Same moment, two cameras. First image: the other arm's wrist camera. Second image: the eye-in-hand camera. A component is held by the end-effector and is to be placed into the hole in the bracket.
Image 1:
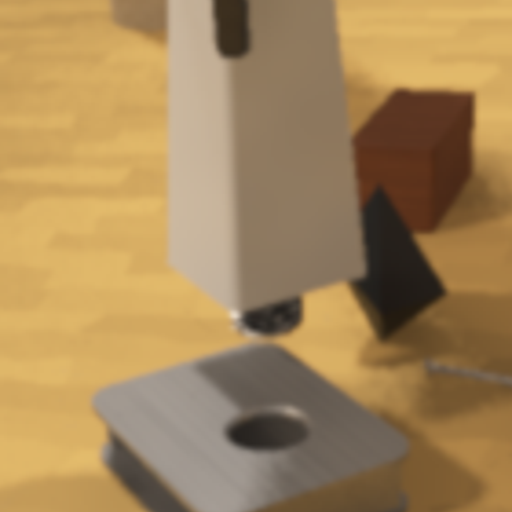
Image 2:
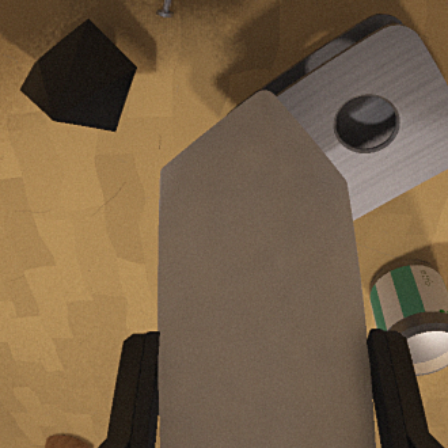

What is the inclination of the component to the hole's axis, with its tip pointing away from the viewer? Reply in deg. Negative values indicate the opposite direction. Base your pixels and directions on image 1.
1
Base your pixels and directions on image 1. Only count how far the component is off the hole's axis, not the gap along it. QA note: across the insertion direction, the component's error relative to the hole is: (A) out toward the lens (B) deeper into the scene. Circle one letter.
B
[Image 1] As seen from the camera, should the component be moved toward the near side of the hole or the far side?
near
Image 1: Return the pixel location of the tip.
(267, 323)
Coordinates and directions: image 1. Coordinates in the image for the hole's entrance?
(268, 428)
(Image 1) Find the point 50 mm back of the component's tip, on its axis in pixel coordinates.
(255, 83)
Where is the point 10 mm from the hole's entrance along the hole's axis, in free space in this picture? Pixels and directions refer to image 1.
(265, 383)
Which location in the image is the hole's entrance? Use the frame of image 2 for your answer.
(367, 124)
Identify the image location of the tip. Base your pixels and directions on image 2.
(253, 152)
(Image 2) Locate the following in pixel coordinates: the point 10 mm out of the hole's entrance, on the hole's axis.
(375, 141)
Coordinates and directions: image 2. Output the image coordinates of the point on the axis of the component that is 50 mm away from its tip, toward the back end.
(262, 292)
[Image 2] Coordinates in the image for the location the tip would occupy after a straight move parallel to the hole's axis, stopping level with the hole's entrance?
(252, 137)
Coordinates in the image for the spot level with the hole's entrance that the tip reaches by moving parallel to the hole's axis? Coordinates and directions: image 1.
(270, 358)
